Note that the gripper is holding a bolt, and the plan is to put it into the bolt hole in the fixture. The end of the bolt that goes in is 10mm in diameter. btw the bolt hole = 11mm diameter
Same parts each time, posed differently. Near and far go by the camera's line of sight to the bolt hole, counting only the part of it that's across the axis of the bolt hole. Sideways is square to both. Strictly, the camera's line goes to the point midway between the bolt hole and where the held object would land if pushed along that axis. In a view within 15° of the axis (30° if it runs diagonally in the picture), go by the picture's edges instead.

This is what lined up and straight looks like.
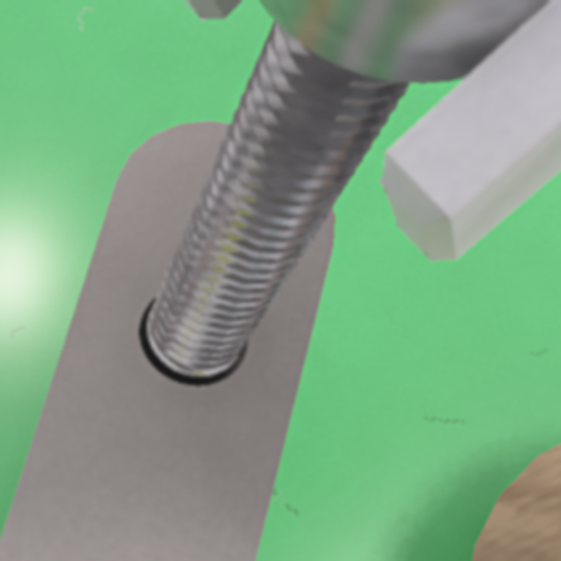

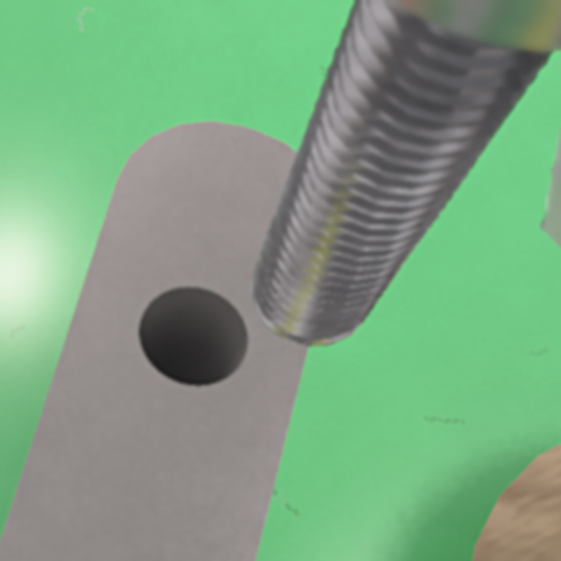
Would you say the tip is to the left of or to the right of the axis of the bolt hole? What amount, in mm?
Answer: 6.9 mm right

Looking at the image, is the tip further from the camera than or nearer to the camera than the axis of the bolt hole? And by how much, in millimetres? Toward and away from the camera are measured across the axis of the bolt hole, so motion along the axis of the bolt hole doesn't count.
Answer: 3.1 mm nearer

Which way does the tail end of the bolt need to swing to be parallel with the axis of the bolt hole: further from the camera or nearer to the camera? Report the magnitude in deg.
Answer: 11 deg further

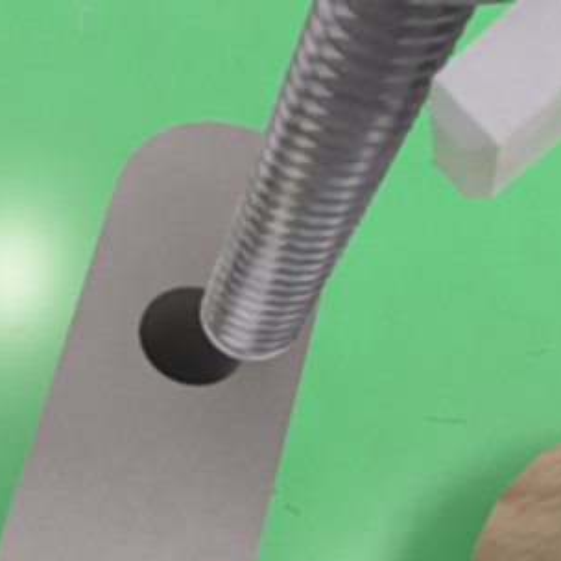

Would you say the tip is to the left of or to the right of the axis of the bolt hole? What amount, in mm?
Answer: 4.0 mm right

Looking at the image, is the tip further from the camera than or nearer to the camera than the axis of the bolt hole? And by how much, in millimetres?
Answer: 2.7 mm further

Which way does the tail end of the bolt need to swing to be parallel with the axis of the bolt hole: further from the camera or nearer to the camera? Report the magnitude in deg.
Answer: 1 deg nearer

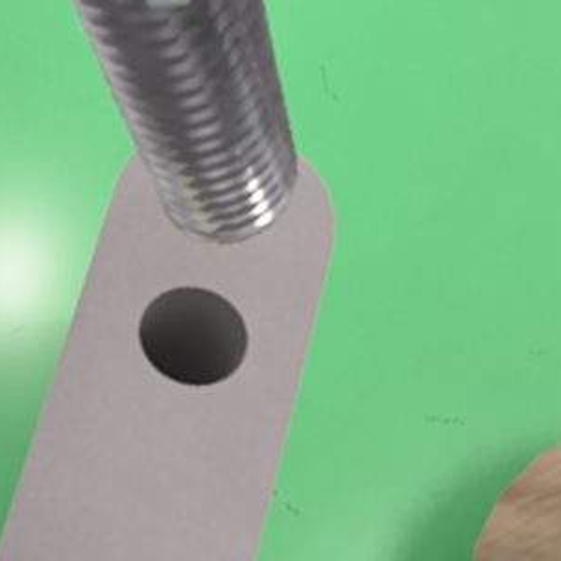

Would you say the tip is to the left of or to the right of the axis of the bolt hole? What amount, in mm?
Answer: 3.0 mm left

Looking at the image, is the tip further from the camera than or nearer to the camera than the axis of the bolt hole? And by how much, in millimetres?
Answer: 5.9 mm nearer

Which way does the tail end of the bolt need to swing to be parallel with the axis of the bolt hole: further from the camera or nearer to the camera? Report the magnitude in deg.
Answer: 14 deg further

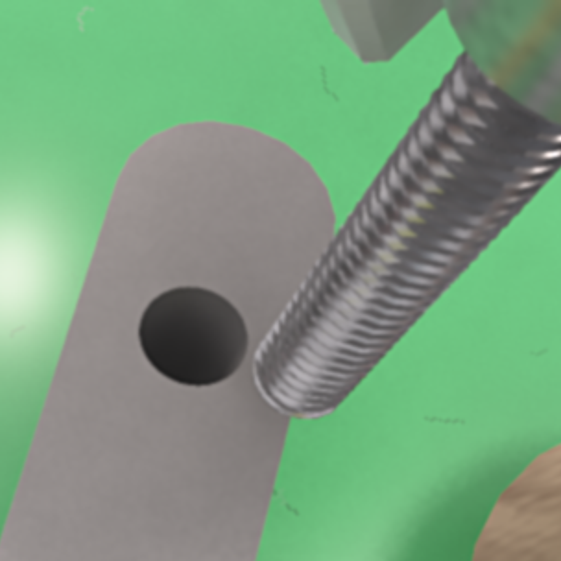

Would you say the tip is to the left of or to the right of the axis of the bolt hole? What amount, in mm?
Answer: 10.8 mm right

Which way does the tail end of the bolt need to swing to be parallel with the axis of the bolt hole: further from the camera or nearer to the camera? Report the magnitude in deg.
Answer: 2 deg nearer

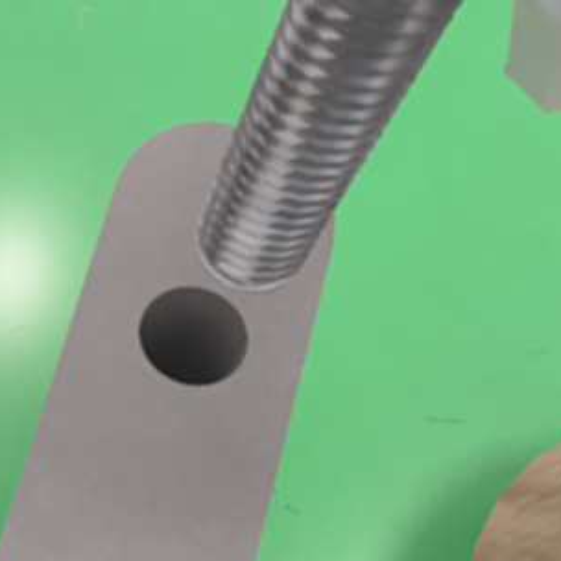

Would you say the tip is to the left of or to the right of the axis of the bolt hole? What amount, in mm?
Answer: 0.6 mm right

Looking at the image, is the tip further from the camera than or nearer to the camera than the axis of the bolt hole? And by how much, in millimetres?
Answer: 1.6 mm further

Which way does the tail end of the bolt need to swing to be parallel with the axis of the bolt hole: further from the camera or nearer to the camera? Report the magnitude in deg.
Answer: 1 deg further

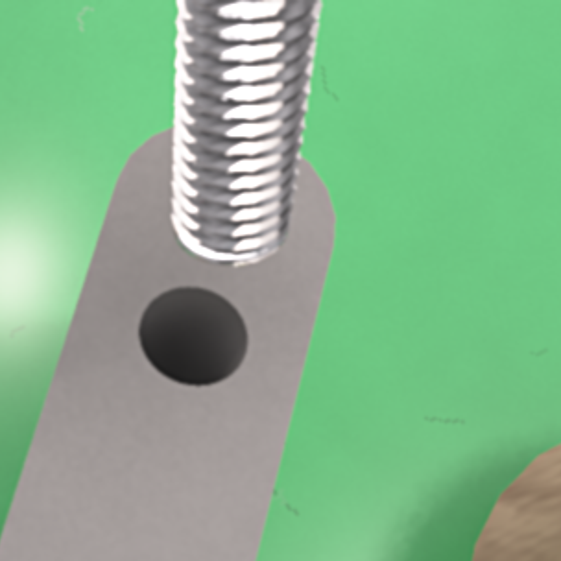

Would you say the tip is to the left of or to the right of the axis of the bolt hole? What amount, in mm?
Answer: 1.5 mm left

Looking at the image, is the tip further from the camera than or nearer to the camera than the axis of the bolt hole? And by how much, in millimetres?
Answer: 0.6 mm further

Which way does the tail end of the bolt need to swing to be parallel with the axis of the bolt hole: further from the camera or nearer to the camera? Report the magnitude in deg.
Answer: 9 deg nearer

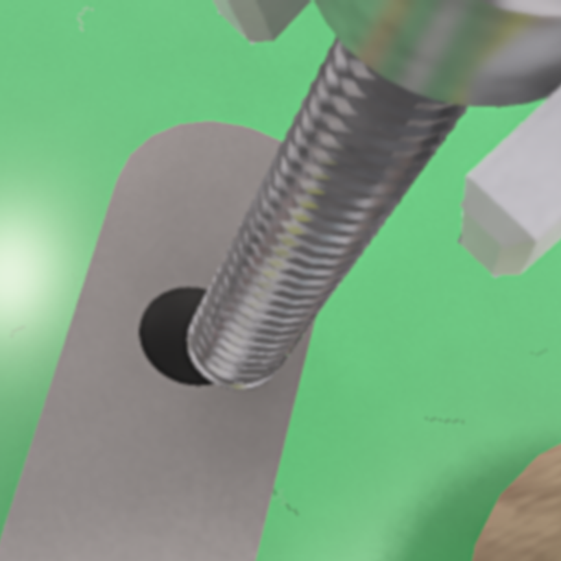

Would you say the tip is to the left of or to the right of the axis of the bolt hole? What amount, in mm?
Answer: 4.0 mm right

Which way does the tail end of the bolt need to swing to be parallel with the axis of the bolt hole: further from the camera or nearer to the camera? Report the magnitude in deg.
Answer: 0 deg
